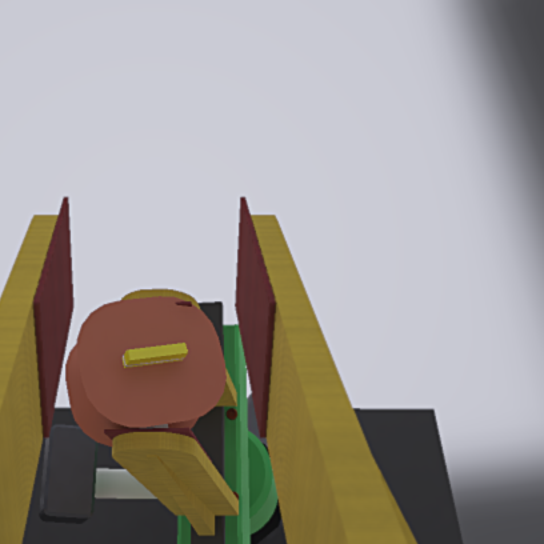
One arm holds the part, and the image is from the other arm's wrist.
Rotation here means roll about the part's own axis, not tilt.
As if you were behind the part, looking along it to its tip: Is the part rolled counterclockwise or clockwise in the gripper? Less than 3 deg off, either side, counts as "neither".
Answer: clockwise
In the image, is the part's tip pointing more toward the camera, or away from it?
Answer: toward
